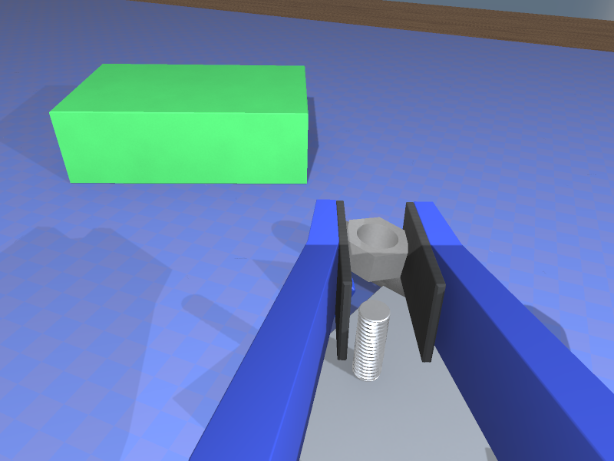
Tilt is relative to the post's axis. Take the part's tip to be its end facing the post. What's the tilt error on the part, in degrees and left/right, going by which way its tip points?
6° left
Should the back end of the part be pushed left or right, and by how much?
Left, 6°
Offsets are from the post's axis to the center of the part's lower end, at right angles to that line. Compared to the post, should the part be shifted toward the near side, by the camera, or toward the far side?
Toward the far side, 5 mm.
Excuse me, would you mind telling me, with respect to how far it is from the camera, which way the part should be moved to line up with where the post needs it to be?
Farther from the camera
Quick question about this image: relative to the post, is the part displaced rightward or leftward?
It's displaced leftward.
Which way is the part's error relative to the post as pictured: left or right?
Left
